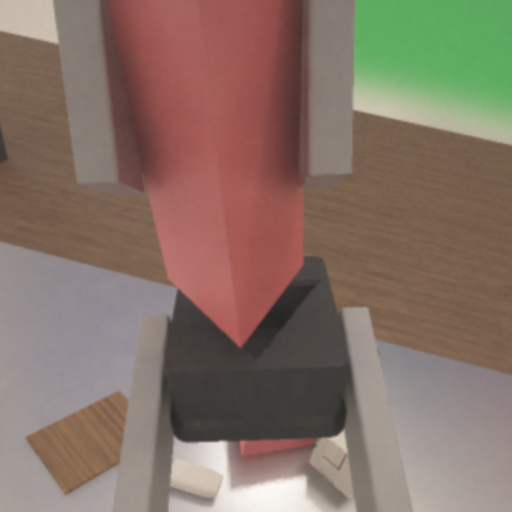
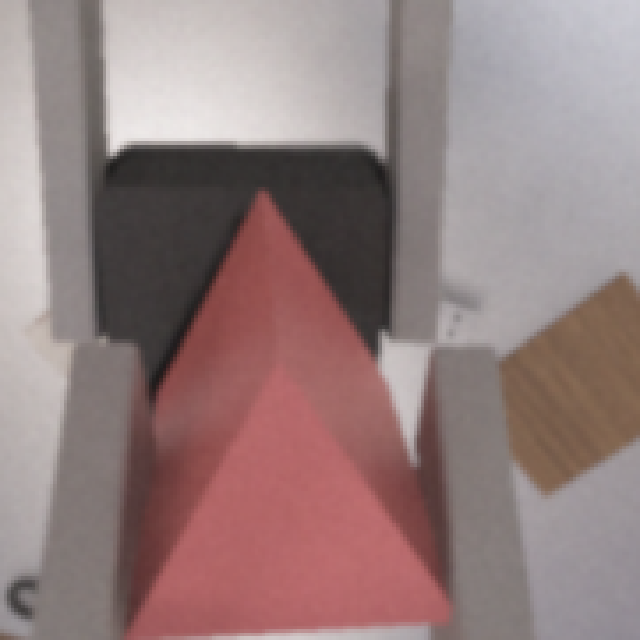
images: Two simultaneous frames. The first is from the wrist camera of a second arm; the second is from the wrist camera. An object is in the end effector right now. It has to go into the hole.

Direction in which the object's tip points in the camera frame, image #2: [-0.07, -0.50, 0.86]
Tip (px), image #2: (270, 326)
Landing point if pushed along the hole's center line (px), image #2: (270, 307)
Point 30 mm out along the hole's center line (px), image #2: (235, 442)
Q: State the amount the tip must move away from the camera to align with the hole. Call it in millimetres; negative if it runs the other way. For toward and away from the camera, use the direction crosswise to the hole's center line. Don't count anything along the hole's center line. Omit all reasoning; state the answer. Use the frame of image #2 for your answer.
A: 6.1
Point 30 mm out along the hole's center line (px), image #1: (250, 180)
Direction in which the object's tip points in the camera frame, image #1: [0.07, 0.73, 0.68]
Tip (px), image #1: (237, 293)
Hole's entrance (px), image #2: (244, 346)
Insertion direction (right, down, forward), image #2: [-0.02, -0.49, 0.87]
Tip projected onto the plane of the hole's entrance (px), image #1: (238, 320)
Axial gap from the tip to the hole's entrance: 7.6 mm
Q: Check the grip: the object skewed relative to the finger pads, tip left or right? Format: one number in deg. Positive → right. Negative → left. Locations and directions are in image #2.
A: -3
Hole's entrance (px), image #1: (254, 305)
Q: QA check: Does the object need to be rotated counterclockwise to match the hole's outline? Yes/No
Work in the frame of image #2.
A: No
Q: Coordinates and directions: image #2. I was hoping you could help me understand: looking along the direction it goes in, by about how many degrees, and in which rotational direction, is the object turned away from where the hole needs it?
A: 3° counterclockwise
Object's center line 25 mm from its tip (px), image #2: (276, 409)
